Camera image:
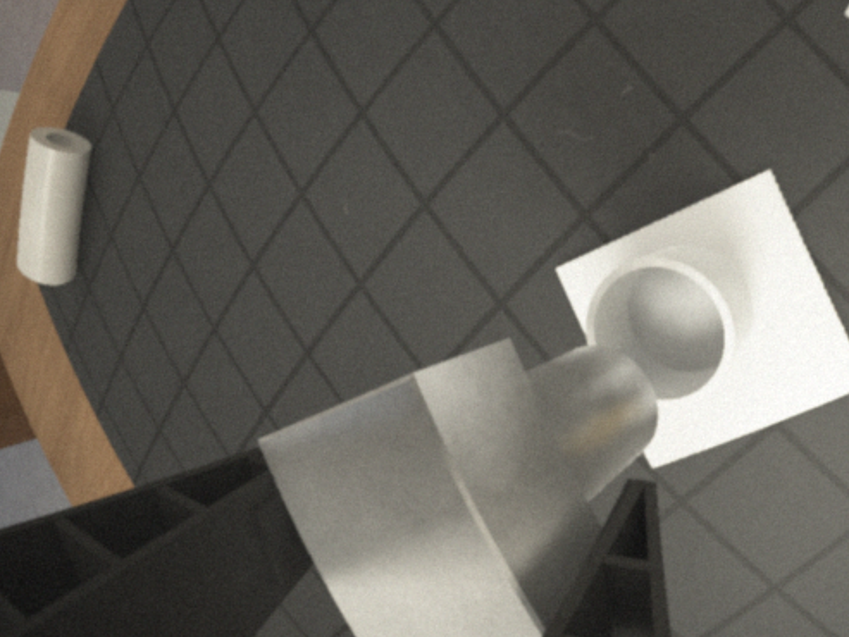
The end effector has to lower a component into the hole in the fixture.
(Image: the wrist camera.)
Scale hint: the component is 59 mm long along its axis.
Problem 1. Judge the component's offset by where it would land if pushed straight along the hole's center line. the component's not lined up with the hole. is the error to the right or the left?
to the left
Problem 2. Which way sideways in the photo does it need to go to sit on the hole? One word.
right
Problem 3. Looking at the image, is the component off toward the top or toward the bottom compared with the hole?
It's off toward the bottom of the image.
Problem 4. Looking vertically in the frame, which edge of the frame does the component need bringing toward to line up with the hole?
The top edge
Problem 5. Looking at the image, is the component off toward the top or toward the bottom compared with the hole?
It's off toward the bottom of the image.
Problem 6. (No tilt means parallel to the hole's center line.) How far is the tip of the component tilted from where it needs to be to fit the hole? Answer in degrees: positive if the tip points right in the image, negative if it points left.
+5°
